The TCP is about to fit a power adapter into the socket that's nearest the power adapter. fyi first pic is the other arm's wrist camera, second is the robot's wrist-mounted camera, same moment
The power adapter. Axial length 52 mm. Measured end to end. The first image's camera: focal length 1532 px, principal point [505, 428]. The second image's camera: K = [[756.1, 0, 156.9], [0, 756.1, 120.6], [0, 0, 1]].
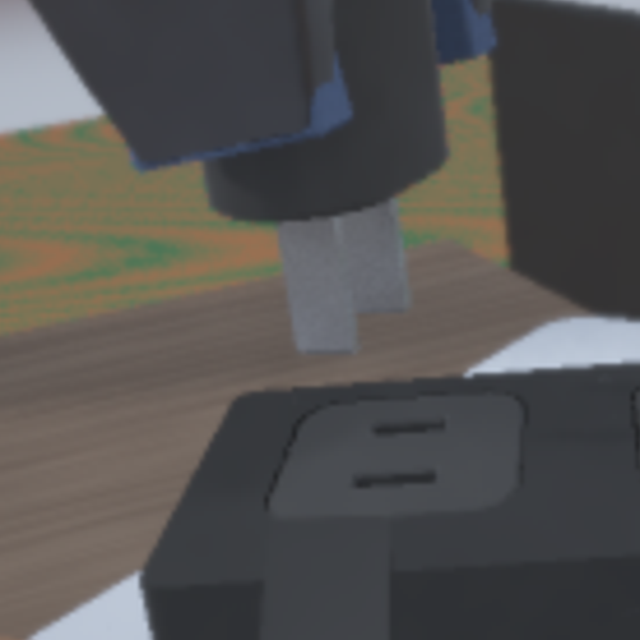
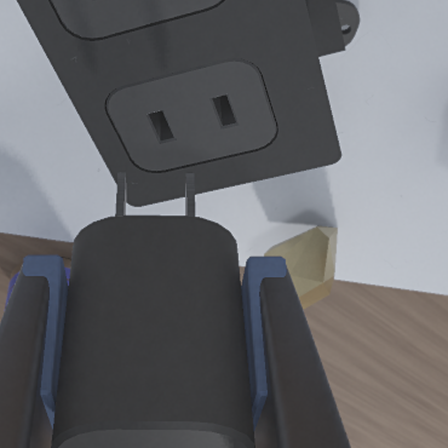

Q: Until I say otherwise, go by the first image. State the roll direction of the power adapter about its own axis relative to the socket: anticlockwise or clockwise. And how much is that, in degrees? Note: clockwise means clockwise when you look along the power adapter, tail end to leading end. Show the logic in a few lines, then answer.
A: Across its leading end, its midline runs from [329, 330] to [384, 332]
Matched to the socket, that would run from [326, 334] to [386, 328]
So it's rolled about 19° clockwise
=> 19° clockwise
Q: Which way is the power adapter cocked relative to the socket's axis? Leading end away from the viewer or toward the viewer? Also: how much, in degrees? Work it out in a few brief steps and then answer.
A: If it were straight, the power adapter would be seen about 72° from end-on
It's seen about 72° from end-on
Its tail end leans 72 - 72 = 0°
=> 0°
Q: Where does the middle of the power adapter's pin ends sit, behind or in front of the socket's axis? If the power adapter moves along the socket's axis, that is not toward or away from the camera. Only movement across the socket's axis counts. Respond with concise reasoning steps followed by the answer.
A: The first image: leading end at [356, 331], socket at [402, 450]
The second image: leading end at [155, 182], socket at [192, 119]
Let g be the gap along the axis, d the offset away from the first image's camera, and s the offset to the right in the first image
s ≈ -2.9 mm
In the first image it looks 12.9 mm out along the axis: 0.92 g + 0.39 d = 12.9
In the second image it looks -7.5 mm across the axis (right is positive): -0.92 d - 0.4 s = -7.5
Solving: g = 10.0 mm, d = 9.4 mm
=> Behind
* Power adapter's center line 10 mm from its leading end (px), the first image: [342, 238]
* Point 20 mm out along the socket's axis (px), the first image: [376, 260]
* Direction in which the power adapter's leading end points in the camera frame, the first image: [0.11, 0.92, 0.38]
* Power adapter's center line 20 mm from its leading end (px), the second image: [155, 270]
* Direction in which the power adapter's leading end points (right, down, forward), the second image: [0.01, -0.69, 0.73]
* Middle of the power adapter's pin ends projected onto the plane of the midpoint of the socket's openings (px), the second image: [156, 145]
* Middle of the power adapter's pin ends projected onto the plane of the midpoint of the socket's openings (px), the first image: [369, 420]
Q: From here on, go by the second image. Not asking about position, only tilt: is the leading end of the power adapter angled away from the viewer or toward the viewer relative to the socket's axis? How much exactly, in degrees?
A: 1° toward
